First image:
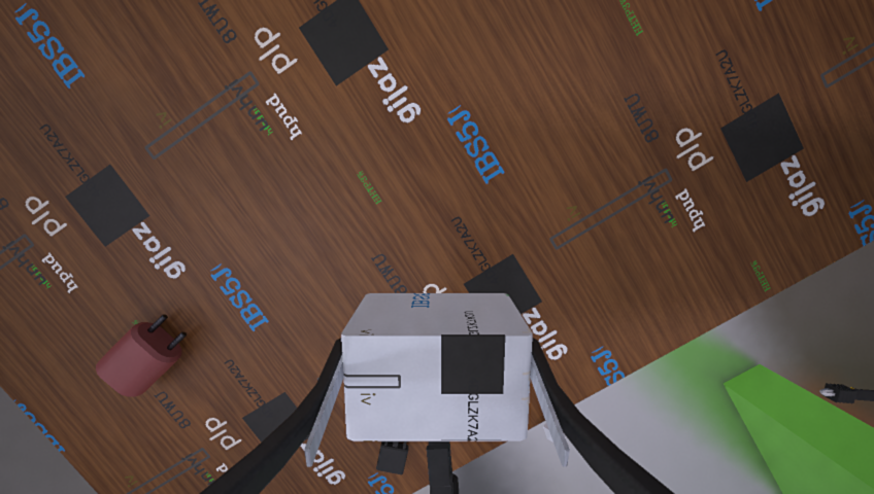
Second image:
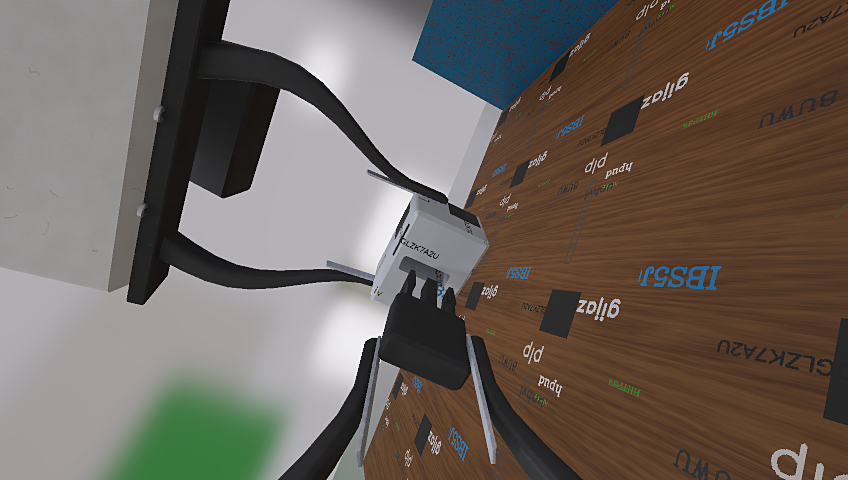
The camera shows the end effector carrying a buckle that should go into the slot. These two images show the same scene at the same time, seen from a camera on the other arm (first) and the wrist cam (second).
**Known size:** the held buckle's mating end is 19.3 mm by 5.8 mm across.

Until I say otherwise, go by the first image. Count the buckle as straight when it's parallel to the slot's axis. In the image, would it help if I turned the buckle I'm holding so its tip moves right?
Yes
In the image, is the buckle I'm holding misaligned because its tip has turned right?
No
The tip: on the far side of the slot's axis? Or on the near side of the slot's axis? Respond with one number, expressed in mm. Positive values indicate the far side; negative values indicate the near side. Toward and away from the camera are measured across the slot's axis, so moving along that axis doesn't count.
1.9
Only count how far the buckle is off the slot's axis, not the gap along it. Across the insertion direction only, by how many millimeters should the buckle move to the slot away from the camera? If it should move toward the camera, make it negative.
-1.9 mm
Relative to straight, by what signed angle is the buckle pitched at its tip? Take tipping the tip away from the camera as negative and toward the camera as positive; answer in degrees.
-6°
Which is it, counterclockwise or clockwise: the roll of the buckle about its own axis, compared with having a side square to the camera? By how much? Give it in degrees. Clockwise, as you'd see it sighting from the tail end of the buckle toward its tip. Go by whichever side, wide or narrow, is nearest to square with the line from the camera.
counterclockwise, 4°
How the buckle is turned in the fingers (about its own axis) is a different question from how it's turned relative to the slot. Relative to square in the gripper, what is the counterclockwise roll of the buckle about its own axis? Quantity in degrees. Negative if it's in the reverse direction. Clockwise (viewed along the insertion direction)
-27
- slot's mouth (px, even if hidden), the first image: (437, 408)
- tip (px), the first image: (437, 429)
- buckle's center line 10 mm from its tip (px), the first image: (440, 462)
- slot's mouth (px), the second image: (424, 272)
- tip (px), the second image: (429, 285)
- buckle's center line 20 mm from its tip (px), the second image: (427, 313)
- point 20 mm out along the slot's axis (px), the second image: (425, 302)
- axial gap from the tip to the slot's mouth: 8.0 mm
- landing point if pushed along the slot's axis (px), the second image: (428, 274)
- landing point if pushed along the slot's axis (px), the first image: (437, 404)
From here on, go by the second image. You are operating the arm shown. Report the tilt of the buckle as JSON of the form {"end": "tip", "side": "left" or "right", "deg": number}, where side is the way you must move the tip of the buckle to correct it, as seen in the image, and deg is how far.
{"end": "tip", "side": "left", "deg": 3}
